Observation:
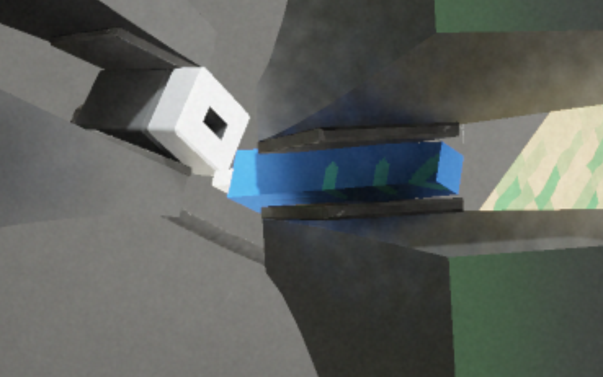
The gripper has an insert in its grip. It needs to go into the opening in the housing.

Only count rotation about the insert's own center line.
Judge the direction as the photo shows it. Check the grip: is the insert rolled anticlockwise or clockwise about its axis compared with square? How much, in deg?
21° clockwise
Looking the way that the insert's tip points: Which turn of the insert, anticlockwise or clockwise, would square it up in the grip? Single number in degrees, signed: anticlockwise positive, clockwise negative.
+21
